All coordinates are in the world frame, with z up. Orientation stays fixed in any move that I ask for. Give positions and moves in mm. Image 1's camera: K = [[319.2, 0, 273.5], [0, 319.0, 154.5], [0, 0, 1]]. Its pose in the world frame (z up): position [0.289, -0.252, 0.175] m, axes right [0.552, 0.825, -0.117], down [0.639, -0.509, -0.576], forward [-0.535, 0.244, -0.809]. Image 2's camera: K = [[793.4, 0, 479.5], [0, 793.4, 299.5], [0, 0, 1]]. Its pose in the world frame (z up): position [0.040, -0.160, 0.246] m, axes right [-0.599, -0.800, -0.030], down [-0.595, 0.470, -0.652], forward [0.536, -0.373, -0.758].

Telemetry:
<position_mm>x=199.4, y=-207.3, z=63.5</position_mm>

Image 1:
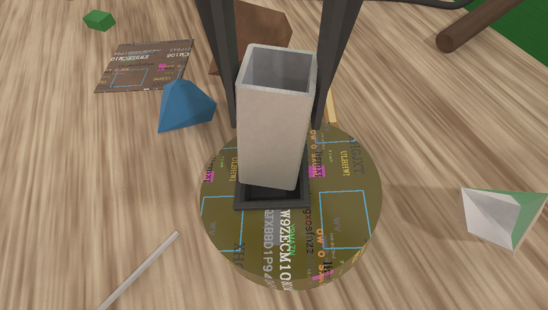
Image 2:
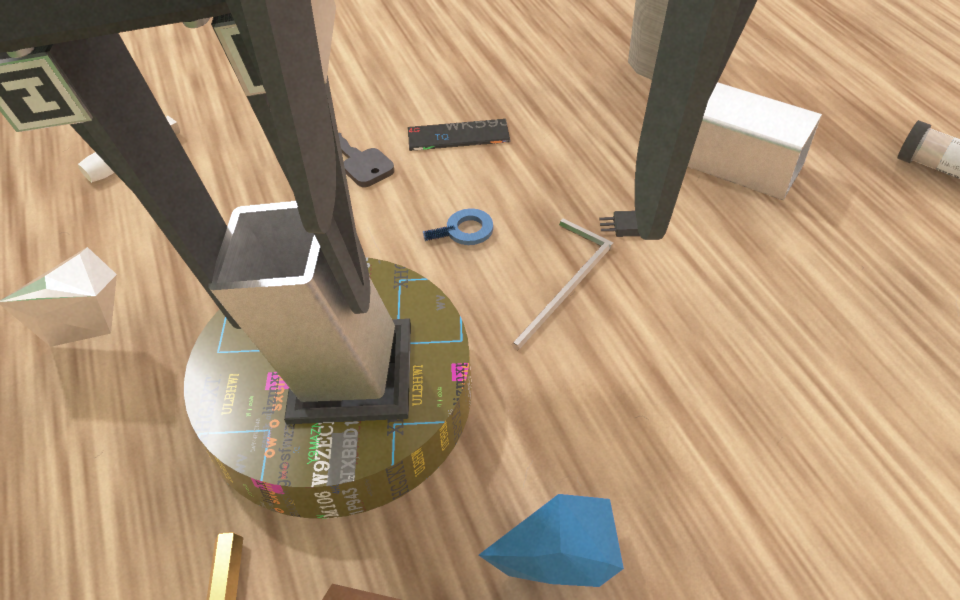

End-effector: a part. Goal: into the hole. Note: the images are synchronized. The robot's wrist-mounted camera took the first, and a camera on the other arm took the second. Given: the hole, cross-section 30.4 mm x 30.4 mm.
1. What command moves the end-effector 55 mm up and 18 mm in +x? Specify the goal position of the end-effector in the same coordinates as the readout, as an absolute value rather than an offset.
x=217.4, y=-207.3, z=118.5
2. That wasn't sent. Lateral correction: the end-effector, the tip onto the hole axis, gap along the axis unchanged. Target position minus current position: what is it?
x=2.1, y=-1.2, z=0.0
